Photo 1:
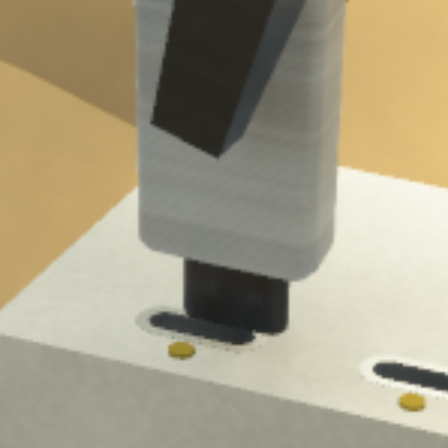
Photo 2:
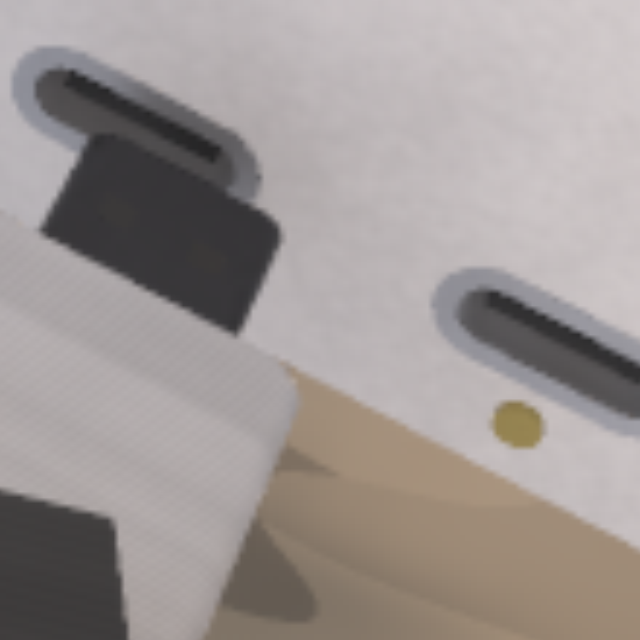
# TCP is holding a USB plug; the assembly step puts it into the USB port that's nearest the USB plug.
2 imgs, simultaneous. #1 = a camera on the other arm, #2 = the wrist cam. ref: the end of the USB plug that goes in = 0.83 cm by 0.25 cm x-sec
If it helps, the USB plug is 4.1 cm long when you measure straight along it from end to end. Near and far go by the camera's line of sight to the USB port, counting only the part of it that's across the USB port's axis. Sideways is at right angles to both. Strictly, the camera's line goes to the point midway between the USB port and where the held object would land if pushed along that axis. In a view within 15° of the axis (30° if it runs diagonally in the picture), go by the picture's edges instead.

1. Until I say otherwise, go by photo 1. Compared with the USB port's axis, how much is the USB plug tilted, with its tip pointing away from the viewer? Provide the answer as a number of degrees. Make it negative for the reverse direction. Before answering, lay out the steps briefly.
Tip at x=235, y=319
10 mm back along its center line: x=237, y=210
If it were straight, that would be at x=244, y=201
The difference has a component of 8.0 px toward the viewer
At about 5.59 px/mm, that's 8.0 / 5.59 = 1.4 mm
Its tail end leans asin(1.4 / 10) = 8° that way, so its tip points away from the viewer
Final answer: +8
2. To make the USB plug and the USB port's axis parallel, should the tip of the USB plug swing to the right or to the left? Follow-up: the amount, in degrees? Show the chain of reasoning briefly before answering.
Tip at x=235, y=319
10 mm back along its center line: x=237, y=210
If it were straight, that would be at x=244, y=201
The difference has a component of 6.4 px to the left
At about 13.53 px/mm, that's 6.4 / 13.53 = 0.5 mm
Its tail end leans asin(0.5 / 10) = 3° that way, so its tip points to the right
Final answer: Left, 3°
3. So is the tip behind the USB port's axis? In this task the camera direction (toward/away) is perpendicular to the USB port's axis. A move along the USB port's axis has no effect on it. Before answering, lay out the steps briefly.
Photo 1: tip at x=235, y=319, USB port at x=201, y=329
Photo 2: tip at x=185, y=188, USB port at x=135, y=131
Let g be the gap along the axis, d the offset away from photo 1's camera, and s the offset to the right in photo 1
s ≈ 2.6 mm
In photo 1 it looks 0.8 mm out along the axis: 0.88 g + 0.48 d = 0.8
In photo 2 it looks 0.9 mm out along the axis: 0.69 g - 0.67 d - 0.27 s = 0.9
Solving: g = 1.4 mm, d = -0.9 mm
Final answer: No
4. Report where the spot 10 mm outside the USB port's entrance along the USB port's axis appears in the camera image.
x=209, y=211
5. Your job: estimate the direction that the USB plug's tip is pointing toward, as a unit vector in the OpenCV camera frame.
[-0.10, 0.85, 0.53]
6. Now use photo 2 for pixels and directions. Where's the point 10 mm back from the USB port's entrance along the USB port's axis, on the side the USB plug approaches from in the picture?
x=39, y=306
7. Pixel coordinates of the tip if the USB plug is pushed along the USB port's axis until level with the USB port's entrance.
x=197, y=164
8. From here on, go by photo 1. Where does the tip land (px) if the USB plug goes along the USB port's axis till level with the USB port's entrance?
x=234, y=336
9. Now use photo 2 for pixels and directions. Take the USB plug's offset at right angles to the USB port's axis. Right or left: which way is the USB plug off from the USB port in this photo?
It's off to the right.
